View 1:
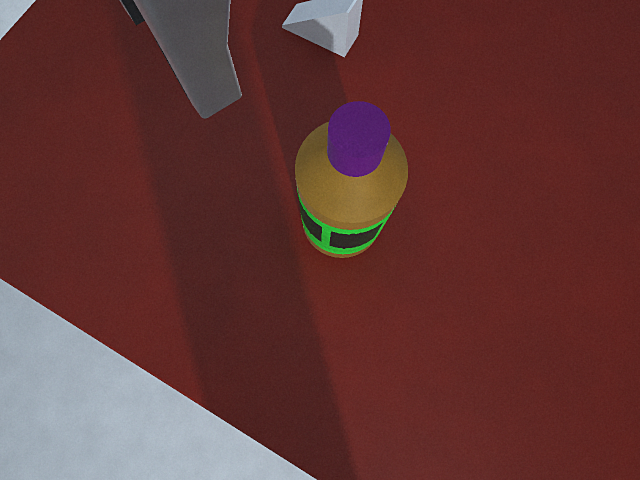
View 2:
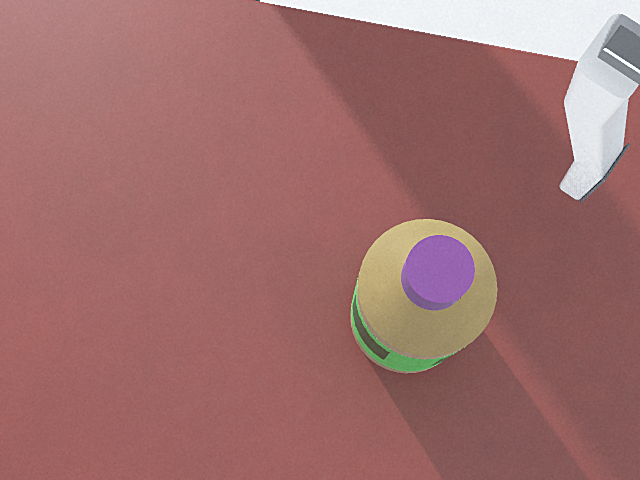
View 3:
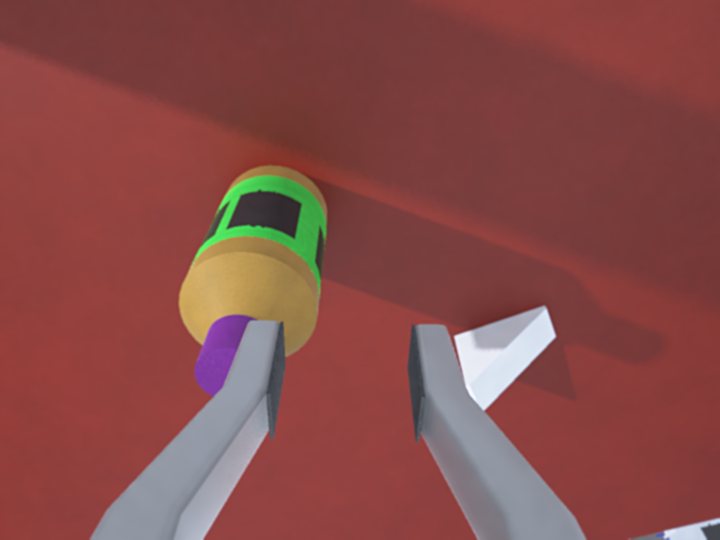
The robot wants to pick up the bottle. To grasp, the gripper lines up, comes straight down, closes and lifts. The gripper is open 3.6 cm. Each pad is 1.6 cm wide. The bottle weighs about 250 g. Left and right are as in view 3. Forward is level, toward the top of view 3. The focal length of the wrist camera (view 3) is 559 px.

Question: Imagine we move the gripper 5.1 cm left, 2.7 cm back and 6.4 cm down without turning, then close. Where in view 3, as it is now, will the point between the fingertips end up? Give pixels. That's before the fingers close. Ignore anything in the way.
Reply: [227, 295]

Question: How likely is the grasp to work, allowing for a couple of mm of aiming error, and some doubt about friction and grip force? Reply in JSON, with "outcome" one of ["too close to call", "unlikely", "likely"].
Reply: {"outcome": "unlikely"}
